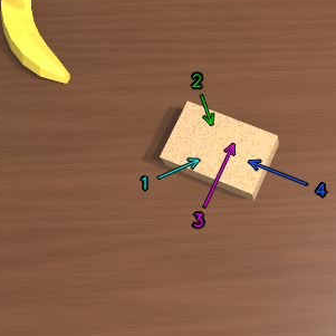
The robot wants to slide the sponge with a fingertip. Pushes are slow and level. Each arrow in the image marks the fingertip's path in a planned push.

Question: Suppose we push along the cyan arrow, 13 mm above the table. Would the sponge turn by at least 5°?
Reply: Yes.
